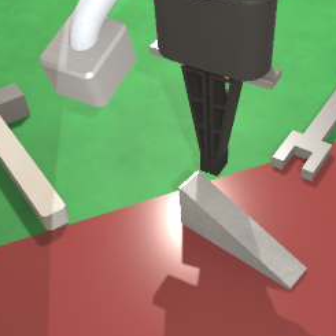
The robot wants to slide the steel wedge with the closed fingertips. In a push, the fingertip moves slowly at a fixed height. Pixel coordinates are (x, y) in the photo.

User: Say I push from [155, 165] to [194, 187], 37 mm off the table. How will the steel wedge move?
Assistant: It slides along with almost no turn.
